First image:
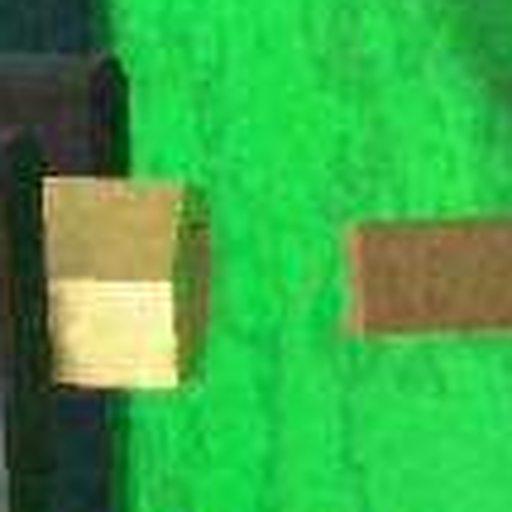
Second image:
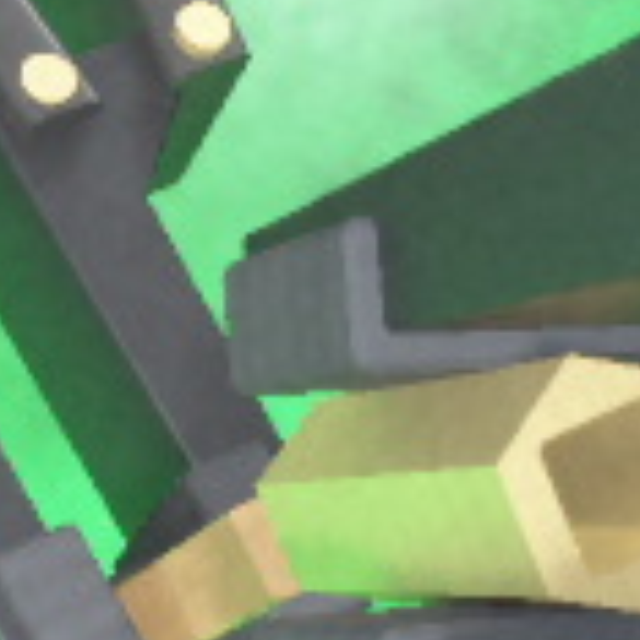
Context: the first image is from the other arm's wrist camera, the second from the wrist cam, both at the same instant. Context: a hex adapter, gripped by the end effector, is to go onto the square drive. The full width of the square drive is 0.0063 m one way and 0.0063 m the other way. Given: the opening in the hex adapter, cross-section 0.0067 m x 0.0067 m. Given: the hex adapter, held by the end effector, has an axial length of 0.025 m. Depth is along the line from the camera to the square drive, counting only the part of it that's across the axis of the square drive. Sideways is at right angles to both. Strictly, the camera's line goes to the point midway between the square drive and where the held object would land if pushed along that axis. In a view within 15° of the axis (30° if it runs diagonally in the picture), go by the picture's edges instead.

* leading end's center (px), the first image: [196, 283]
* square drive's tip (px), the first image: [353, 278]
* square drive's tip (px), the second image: [292, 537]
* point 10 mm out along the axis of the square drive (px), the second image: [364, 495]
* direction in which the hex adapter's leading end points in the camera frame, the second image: [-0.24, 0.11, 0.96]
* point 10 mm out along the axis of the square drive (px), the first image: [175, 286]
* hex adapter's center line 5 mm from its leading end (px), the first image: [108, 281]
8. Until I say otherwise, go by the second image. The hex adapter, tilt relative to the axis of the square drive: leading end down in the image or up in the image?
up
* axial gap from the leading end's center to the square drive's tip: 8.8 mm
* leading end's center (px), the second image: [354, 501]
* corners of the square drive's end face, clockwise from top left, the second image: [227, 511], [309, 474], [357, 564], [275, 603]
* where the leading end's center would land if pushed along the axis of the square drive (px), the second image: [291, 539]
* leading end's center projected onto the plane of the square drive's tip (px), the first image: [353, 276]
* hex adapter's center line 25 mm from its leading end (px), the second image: [618, 485]
